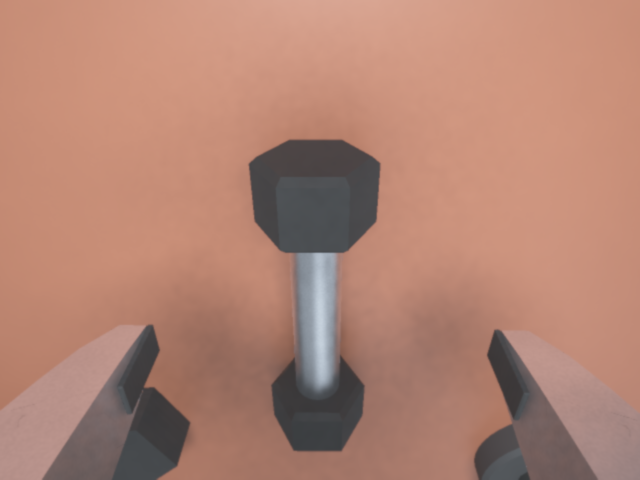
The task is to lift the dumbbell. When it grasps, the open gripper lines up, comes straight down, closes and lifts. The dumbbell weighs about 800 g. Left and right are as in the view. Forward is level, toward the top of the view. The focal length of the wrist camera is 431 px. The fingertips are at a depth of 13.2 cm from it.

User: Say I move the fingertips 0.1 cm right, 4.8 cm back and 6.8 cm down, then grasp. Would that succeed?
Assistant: Yes.
